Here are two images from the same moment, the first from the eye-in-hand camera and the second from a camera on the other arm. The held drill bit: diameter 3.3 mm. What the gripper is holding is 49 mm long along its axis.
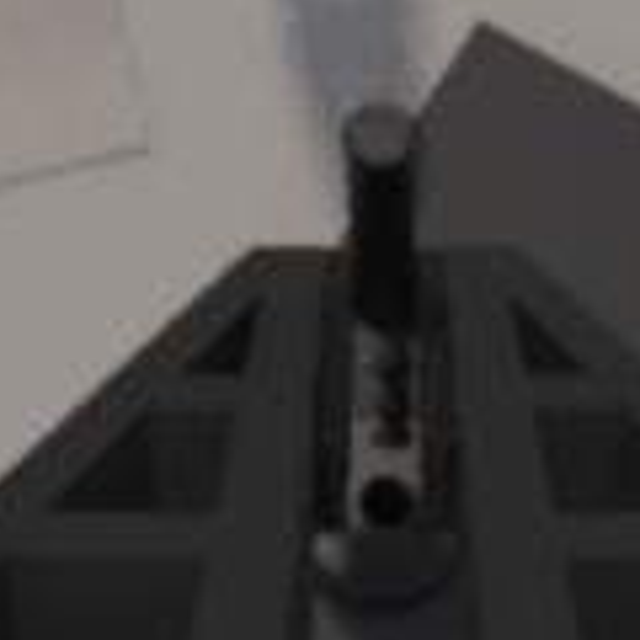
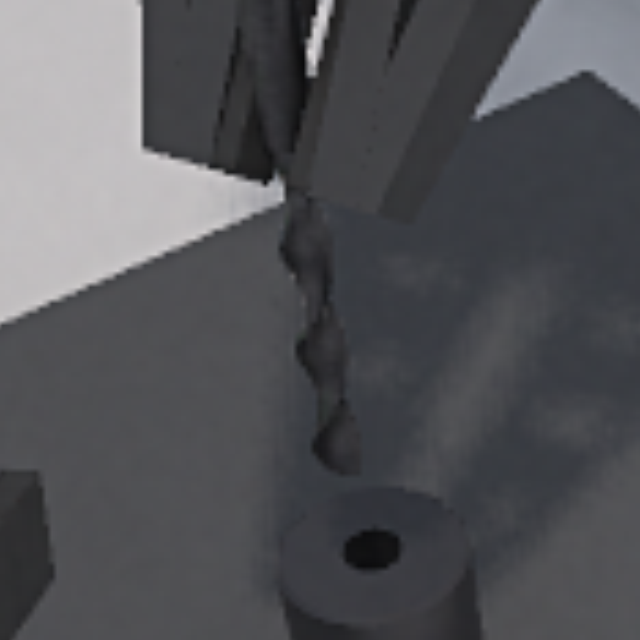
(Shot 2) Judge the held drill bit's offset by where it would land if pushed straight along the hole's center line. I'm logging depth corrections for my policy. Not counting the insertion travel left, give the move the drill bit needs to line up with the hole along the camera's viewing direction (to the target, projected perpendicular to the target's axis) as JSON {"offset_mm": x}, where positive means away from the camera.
{"offset_mm": 1.9}
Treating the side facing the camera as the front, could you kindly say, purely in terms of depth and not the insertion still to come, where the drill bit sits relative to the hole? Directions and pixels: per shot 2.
In front of it
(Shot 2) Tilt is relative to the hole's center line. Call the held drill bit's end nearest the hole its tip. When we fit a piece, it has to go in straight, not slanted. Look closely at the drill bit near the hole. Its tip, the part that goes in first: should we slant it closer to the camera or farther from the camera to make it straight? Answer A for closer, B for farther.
A
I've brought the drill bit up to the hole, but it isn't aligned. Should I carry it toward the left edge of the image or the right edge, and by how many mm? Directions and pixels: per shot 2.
The right edge, 1.2 mm
